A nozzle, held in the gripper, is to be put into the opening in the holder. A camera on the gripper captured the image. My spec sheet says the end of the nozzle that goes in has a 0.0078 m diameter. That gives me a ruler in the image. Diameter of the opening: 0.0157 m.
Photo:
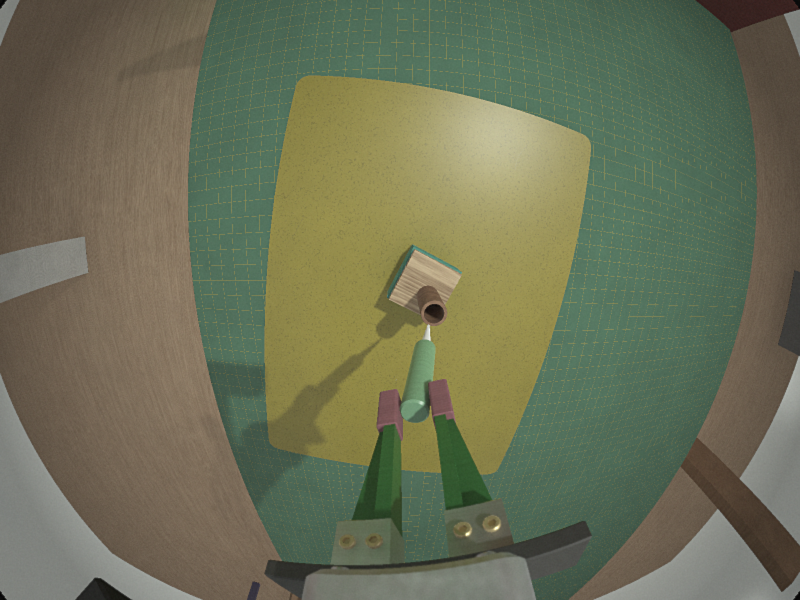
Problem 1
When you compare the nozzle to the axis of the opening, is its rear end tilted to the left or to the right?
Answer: left

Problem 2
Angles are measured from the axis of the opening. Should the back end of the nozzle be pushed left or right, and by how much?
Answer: Right, 9°
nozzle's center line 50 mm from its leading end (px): x=423, y=356
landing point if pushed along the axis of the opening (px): x=428, y=324
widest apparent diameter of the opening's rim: 21 px
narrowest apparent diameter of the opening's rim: 19 px
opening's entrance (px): x=434, y=313
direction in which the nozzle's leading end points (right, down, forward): [0.14, -0.30, 0.94]
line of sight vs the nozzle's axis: 22 degrees
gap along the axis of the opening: 1.6 mm
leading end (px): x=428, y=325
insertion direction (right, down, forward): [-0.01, -0.27, 0.96]

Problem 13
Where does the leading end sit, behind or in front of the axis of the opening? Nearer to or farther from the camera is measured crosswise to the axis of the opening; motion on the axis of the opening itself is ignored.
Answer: behind

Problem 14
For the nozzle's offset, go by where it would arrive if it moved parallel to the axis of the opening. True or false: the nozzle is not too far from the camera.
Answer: False
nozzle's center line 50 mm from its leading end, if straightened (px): x=436, y=353
